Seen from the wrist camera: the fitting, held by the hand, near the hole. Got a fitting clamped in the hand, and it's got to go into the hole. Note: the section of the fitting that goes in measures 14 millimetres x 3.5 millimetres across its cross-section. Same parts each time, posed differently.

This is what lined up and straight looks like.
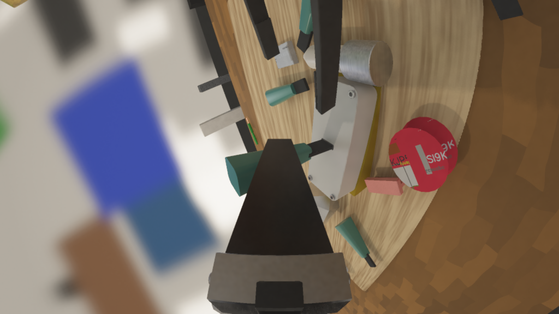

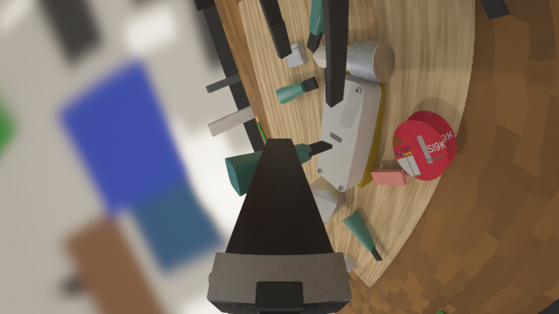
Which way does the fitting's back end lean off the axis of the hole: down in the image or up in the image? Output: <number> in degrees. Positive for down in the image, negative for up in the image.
1

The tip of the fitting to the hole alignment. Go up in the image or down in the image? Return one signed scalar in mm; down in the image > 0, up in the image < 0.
-3.4

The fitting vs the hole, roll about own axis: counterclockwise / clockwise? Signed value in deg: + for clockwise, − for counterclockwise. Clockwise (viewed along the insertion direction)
-8

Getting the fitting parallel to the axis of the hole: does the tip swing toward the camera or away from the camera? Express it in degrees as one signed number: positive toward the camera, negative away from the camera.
2
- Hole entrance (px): [335, 137]
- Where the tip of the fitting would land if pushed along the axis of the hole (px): [339, 140]

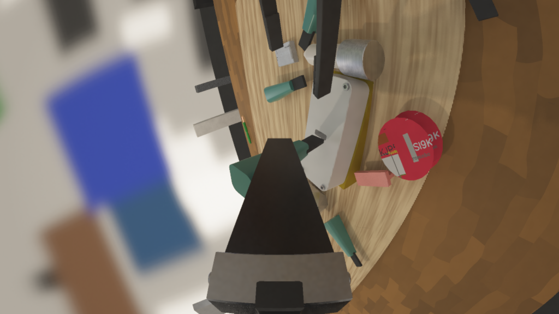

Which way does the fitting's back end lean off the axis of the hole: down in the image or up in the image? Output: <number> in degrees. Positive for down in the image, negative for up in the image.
12

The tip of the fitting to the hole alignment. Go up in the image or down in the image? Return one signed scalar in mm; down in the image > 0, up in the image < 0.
-3.1

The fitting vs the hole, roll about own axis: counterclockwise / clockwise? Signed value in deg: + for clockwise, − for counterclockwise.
0

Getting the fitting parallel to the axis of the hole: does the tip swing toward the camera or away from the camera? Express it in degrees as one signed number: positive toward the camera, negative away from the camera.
10
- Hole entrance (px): [320, 134]
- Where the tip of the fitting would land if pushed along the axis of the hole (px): [321, 137]

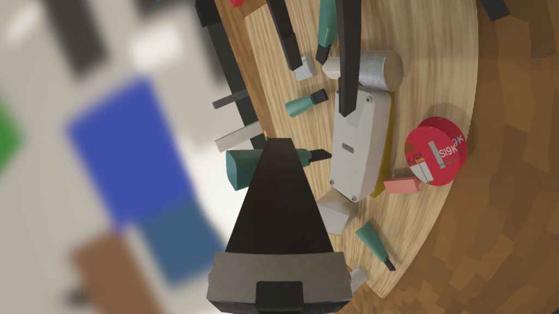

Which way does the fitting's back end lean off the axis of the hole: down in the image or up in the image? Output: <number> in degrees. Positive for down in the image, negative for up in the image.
-6

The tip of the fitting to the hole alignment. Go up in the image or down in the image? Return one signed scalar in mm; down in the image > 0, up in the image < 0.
1.9

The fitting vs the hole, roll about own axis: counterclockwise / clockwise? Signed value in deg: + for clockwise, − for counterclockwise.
0

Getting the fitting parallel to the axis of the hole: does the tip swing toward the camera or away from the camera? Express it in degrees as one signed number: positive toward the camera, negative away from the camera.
6
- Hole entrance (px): [347, 148]
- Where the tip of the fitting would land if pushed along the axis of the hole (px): [345, 146]

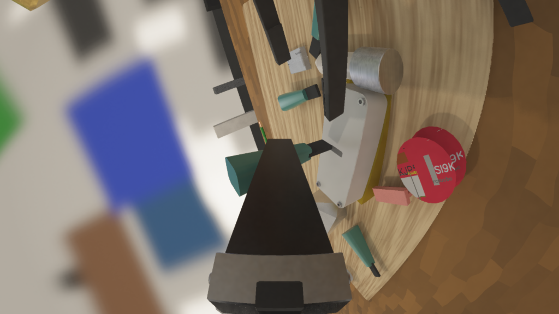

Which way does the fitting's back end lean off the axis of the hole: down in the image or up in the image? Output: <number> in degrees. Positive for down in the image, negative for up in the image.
3

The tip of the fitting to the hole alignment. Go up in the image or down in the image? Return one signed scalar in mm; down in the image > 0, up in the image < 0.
7.9

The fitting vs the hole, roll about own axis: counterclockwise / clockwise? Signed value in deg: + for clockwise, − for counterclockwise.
1

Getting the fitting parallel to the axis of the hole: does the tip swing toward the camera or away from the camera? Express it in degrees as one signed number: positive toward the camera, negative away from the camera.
3
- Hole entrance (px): [336, 150]
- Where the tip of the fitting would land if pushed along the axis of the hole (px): [331, 142]

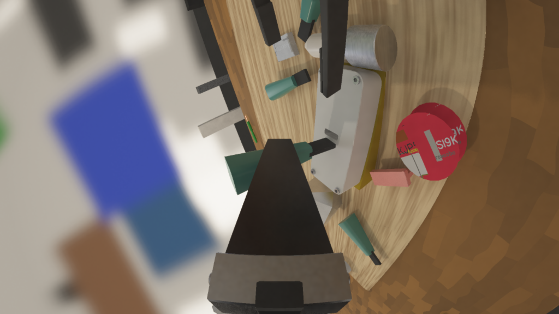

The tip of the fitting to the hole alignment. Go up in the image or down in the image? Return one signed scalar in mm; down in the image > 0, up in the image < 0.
-6.5

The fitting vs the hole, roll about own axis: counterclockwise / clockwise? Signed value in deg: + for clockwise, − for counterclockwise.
1

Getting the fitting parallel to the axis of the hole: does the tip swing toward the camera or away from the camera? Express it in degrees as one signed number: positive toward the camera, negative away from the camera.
-8
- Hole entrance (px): [331, 134]
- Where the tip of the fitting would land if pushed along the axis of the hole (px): [331, 142]
